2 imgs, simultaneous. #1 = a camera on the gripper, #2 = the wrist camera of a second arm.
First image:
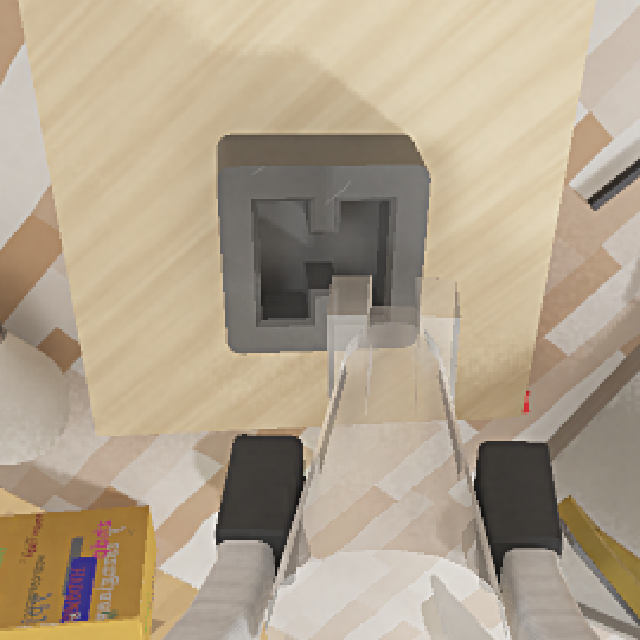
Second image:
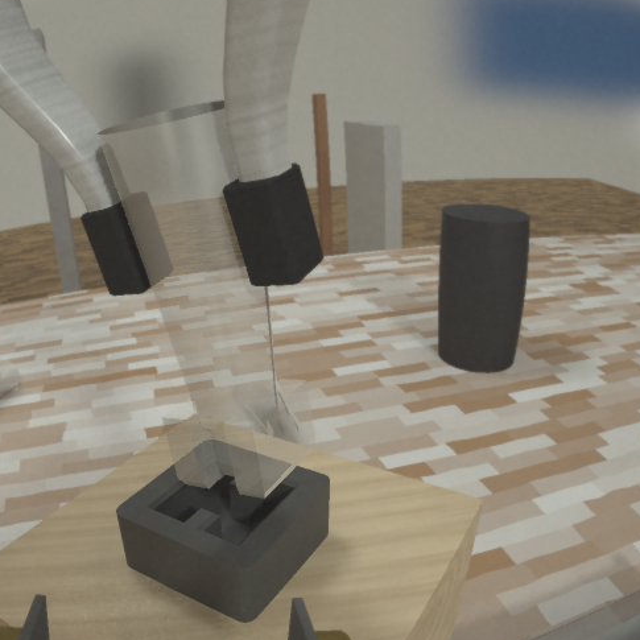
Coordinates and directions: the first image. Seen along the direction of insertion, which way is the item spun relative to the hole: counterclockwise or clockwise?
It's spun counterclockwise.
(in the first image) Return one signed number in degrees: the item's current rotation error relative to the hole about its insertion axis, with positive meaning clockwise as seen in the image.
-2
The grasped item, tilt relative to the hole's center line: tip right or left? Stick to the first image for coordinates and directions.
right
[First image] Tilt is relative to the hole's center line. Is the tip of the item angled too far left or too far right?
Too far right
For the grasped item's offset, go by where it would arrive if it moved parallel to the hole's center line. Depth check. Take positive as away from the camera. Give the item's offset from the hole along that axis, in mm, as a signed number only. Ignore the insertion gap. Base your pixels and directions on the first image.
+6.9
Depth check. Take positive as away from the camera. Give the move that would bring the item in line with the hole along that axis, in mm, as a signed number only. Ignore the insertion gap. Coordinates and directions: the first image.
-6.9
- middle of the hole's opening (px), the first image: [324, 264]
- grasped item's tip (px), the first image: [393, 325]
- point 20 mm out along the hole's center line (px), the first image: [336, 324]
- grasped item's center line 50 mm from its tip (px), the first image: [388, 536]
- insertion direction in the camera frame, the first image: [-0.13, -0.60, 0.79]
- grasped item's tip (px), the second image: [249, 468]
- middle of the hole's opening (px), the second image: [224, 495]
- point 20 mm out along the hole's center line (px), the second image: [217, 413]
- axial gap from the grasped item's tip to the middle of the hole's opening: 13.1 mm
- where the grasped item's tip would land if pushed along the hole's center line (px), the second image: [252, 522]
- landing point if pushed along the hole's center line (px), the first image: [381, 287]
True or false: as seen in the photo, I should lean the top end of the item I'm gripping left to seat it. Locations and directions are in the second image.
False
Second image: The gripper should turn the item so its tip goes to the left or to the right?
So the tip goes to the left.
